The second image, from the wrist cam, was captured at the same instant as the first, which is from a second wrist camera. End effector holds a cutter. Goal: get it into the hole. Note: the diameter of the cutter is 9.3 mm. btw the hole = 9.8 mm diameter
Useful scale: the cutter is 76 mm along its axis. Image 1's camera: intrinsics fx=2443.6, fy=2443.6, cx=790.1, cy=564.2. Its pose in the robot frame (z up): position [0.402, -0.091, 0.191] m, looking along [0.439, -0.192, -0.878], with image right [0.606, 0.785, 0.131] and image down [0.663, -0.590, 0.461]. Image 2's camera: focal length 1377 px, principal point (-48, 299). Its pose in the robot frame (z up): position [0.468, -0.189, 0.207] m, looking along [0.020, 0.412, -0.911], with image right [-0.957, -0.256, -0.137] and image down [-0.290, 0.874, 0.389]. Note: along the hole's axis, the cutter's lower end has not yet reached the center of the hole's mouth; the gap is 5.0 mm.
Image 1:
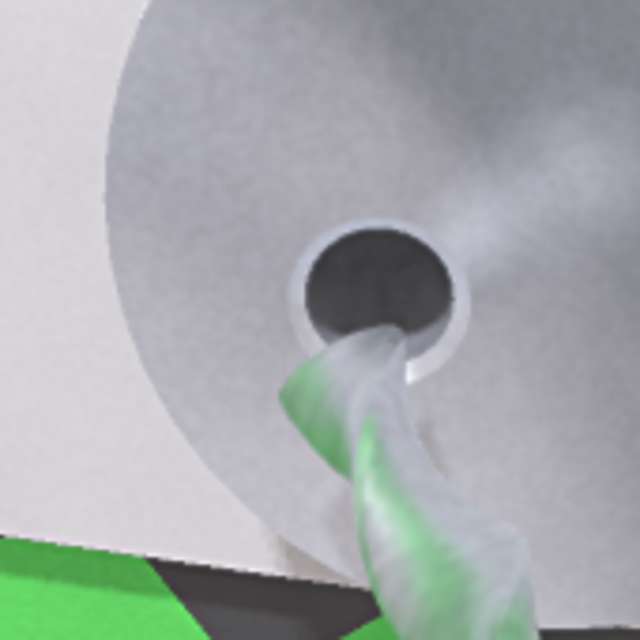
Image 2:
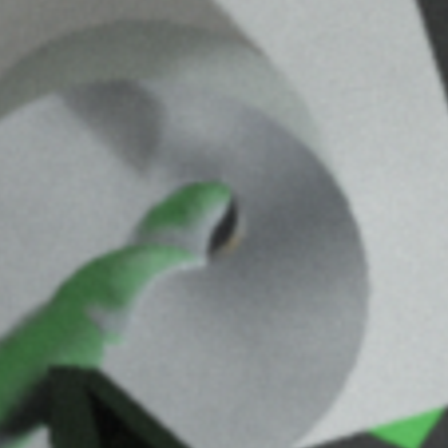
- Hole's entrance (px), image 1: (379, 303)
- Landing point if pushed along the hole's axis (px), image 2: (205, 196)
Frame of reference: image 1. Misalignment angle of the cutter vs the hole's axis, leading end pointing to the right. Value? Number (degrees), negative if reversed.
-19
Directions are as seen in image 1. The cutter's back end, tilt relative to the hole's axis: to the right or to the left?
Right
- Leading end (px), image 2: (206, 209)
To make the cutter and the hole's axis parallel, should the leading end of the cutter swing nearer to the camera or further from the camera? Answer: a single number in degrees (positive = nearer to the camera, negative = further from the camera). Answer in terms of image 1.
-10
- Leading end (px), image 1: (342, 368)
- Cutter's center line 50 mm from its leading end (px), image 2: (28, 373)
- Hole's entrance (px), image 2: (198, 221)
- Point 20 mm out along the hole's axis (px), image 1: (374, 428)
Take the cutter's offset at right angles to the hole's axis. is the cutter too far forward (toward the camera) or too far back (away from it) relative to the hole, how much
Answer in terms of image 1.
too far back, 2.7 mm
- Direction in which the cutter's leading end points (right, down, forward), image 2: [0.48, -0.36, 0.80]
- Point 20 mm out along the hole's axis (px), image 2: (203, 281)
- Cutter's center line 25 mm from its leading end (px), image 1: (468, 602)
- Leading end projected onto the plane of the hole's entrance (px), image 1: (344, 338)
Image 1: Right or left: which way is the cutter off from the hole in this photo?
It's off to the left.
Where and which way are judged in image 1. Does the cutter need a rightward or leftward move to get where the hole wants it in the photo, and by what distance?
Rightward, 2.1 mm
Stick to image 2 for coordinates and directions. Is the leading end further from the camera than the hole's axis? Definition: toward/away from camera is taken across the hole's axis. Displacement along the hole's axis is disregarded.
No
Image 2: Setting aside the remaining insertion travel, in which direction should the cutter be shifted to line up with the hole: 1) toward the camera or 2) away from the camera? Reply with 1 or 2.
2
